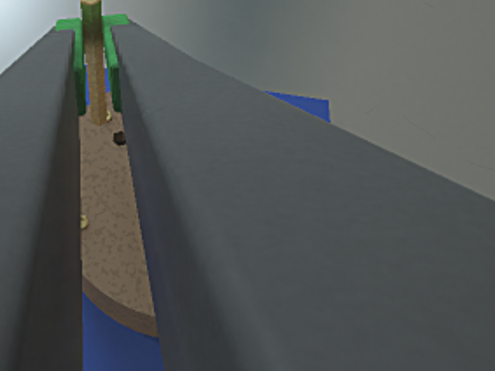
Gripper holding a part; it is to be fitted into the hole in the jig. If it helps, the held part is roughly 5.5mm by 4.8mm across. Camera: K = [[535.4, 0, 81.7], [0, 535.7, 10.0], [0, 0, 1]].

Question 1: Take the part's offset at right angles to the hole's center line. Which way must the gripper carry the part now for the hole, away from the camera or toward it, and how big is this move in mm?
Toward the camera, 1.0 mm.

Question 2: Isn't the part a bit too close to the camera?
No

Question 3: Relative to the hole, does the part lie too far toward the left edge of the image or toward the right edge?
It lies too far toward the left edge.

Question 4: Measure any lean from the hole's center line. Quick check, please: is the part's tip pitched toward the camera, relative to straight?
No

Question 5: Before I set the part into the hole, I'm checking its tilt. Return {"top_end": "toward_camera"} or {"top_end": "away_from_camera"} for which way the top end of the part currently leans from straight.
{"top_end": "toward_camera"}

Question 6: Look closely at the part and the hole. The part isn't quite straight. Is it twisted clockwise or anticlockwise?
anticlockwise

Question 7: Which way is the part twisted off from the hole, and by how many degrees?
Counterclockwise, 16°
